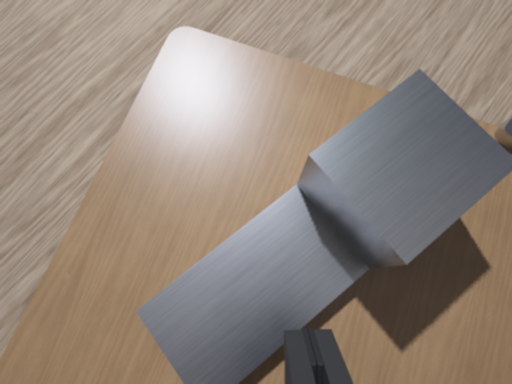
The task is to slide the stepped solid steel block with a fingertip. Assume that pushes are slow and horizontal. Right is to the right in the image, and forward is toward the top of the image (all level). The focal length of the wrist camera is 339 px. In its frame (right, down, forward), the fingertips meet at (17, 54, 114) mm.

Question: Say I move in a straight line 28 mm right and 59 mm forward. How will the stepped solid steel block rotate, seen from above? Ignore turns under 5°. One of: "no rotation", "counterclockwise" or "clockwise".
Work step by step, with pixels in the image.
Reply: The push goes from (307, 353) to (374, 183).
In the image, it goes mostly up.
The center of mass is at (355, 206). Projected to the push's height, it's at (373, 192).
The push's line passes through the center of mass.
Pushing up, through the center of mass, slides it with almost no turn.
Answer: no rotation
